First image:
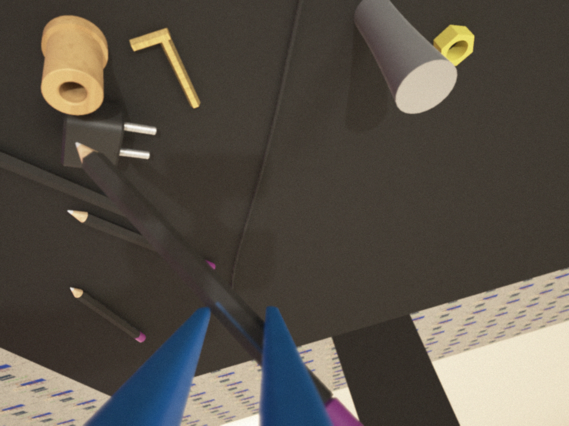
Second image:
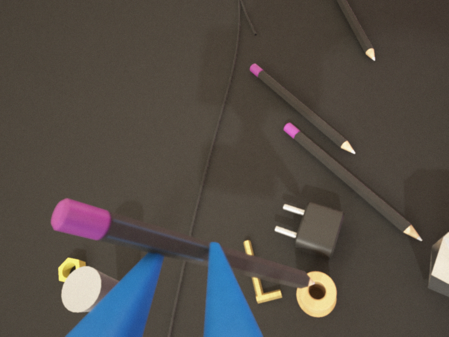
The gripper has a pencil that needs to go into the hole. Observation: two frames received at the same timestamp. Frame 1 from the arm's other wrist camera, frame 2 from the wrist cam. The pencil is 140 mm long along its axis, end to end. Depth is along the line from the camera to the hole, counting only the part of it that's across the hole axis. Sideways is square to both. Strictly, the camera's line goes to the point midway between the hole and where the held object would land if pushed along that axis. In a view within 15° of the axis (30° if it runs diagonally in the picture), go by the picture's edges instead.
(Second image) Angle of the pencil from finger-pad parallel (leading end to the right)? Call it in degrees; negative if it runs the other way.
+43
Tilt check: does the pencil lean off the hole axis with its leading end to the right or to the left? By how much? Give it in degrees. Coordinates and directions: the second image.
30 degrees right
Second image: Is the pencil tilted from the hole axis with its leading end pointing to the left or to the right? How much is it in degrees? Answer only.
30 degrees right
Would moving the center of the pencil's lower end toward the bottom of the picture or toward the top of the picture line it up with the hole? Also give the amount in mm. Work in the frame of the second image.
0.3 mm down
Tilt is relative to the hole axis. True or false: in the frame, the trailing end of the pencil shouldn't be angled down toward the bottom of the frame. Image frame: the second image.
False
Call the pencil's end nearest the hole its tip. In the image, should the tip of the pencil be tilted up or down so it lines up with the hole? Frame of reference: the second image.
up
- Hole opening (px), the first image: (73, 93)
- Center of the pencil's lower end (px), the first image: (76, 143)
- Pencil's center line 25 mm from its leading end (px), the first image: (112, 181)
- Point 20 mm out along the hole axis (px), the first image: (71, 125)
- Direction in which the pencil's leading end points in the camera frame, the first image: [-0.69, -0.61, 0.39]
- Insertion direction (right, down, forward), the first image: [-0.25, -0.79, 0.57]
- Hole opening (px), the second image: (317, 290)
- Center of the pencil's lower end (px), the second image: (314, 283)
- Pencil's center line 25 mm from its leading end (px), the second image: (288, 276)
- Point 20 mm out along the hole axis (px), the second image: (317, 286)
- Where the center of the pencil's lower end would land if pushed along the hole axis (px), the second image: (313, 289)
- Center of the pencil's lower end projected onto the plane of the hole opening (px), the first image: (79, 93)
